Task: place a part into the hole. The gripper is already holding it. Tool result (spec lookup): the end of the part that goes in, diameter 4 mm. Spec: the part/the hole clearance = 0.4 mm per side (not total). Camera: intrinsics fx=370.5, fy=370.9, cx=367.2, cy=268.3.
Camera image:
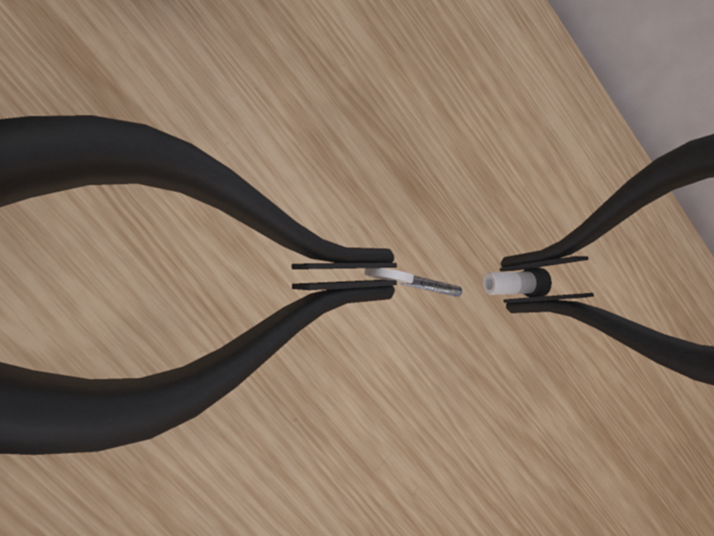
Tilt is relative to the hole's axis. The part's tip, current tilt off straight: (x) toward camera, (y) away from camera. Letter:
y
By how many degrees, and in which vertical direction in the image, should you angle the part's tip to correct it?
11° up
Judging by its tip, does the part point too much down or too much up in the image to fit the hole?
down
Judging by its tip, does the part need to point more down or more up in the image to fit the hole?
up
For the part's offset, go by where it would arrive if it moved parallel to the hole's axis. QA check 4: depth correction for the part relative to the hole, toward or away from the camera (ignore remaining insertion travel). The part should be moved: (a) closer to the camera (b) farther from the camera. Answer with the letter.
b
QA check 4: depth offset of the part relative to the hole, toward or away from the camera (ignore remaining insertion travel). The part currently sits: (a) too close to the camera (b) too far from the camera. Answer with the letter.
a
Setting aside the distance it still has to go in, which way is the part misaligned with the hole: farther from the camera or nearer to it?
Nearer
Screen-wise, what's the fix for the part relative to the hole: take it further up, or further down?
Take it further up on the screen.
